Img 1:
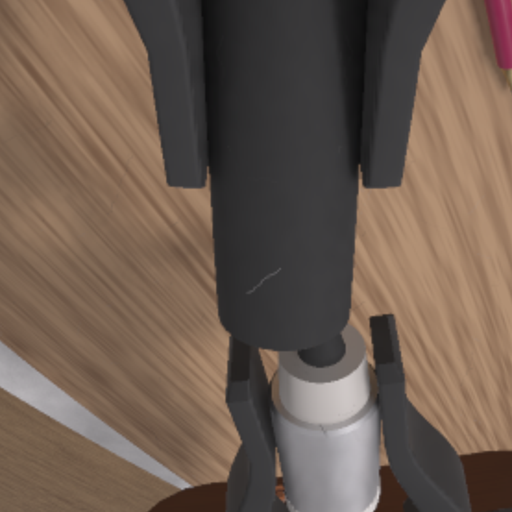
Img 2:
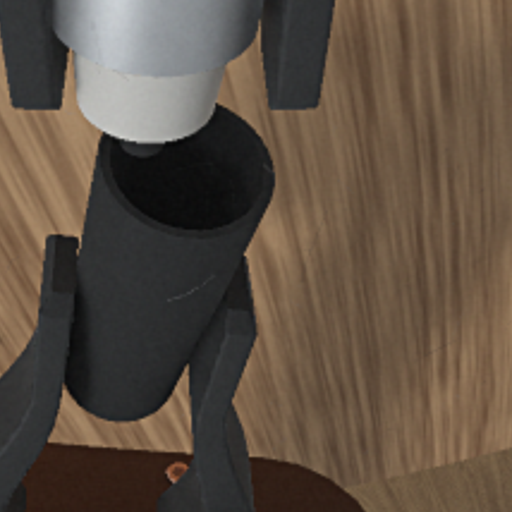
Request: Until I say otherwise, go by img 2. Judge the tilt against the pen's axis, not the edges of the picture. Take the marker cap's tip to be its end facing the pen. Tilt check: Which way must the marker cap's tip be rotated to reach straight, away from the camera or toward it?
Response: The tip must be rotated 8° away from the camera.
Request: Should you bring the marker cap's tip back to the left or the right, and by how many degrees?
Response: The left, 6°
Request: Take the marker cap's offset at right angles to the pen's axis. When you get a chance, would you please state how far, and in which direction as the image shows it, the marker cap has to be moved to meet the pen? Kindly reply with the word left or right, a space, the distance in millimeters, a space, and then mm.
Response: left 4.4 mm
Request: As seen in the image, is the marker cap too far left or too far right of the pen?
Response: Too far right
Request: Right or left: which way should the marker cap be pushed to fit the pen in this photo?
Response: It should be pushed to the left.
